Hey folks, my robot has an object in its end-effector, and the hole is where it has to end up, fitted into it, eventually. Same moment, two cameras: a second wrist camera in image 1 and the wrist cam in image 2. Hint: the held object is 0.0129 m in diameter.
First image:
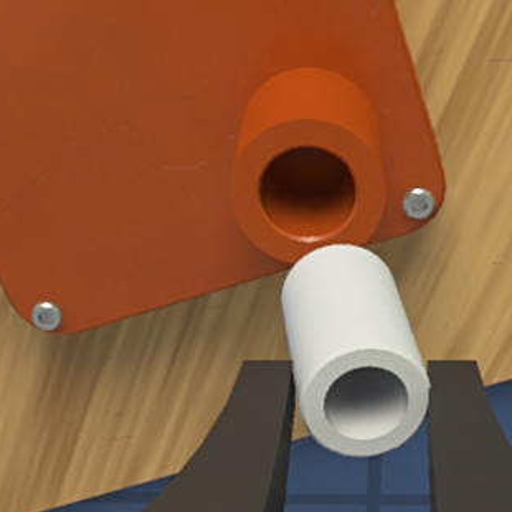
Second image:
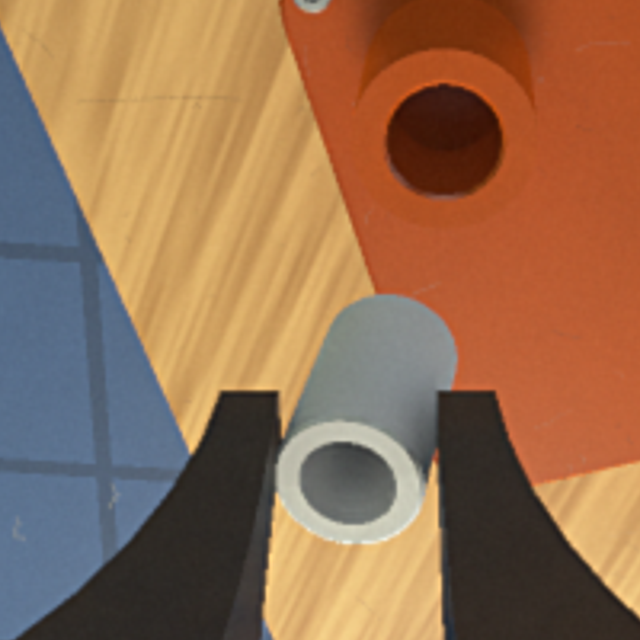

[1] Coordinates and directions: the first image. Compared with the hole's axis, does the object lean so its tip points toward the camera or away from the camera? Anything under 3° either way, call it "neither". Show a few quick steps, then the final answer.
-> Tip at (339, 297)
20 mm back along its center line: (362, 389)
If it were straight, that would be at (340, 390)
The difference has a component of 0.9 px toward the camera
At about 8.72 px/mm, that's 0.9 / 8.72 = 0.1 mm
Its tail end leans asin(0.1 / 20) = 0° that way
Final answer: neither

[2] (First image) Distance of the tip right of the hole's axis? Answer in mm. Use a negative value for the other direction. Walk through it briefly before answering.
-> Tip at (339, 297), hole at (307, 194)
Gap along the axis ≈ 43.5 mm
Pushed straight in, it lands at (337, 158)
Its miss has a component of 28.8 px right
Scale that way ≈ 6.99 px/mm
Offset = 28.8 / 6.99 = 4.1 mm
Final answer: 4.1

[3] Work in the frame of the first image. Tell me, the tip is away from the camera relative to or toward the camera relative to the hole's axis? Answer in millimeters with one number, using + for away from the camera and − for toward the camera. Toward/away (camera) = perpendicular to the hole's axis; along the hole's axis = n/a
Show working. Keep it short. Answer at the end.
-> The first image: tip at (339, 297), hole at (307, 194)
The second image: tip at (390, 354), hole at (444, 142)
Let g be the gap along the axis, d the offset away from the first image's camera, and s the offset to the right in the first image
s ≈ 4.1 mm
In the first image it looks 11.2 mm out along the axis: 0.38 g + 0.93 d - 0.03 s = 11.2
In the second image it looks 20.2 mm out along the axis: 0.35 g - 0.94 d - 0.02 s = 20.2
Solving: g = 43.2 mm, d = -5.5 mm
Final answer: -5.5

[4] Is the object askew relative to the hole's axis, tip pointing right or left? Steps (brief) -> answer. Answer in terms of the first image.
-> Tip at (339, 297)
20 mm back along its center line: (362, 389)
If it were straight, that would be at (340, 390)
The difference has a component of 22.5 px right
At about 10.21 px/mm, that's 22.5 / 10.21 = 2.2 mm
Its tail end leans asin(2.2 / 20) = 6° that way, so its tip points left
Final answer: left
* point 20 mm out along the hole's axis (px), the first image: (305, 253)
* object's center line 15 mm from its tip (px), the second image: (363, 436)
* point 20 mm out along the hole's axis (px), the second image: (441, 207)
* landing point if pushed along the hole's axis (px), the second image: (407, 183)
